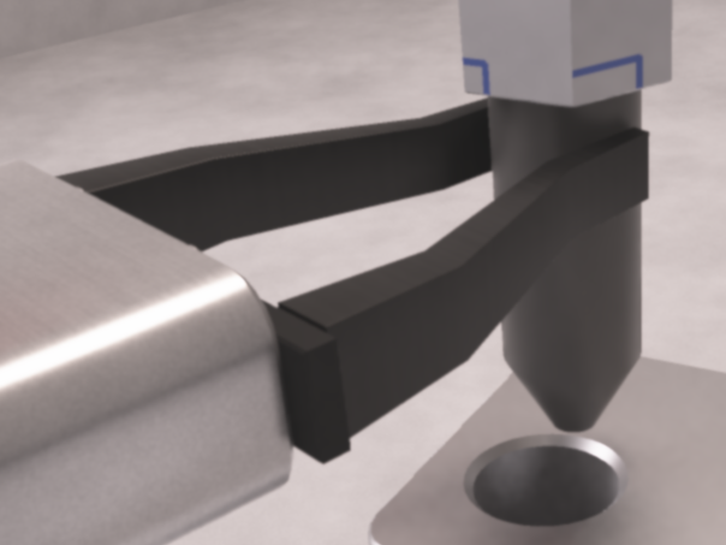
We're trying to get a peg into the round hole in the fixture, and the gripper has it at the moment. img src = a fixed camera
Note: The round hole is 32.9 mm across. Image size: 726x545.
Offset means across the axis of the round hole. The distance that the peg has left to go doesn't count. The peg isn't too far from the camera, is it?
Yes, it is.
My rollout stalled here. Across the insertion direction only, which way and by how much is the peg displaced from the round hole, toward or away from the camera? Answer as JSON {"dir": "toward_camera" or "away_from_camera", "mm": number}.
{"dir": "away_from_camera", "mm": 7}
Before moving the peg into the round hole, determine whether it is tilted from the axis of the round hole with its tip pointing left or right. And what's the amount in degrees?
0 degrees
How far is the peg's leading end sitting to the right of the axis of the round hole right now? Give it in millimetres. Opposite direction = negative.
7
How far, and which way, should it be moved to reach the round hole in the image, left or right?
7 mm left
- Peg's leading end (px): (574, 421)
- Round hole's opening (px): (545, 478)
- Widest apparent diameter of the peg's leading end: 44 px
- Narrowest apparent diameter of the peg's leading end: 23 px
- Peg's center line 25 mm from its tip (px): (571, 321)
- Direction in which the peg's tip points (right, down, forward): [0.04, 0.85, 0.53]
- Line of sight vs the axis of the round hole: 56 degrees
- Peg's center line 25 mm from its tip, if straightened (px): (571, 321)
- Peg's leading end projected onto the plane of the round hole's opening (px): (575, 460)
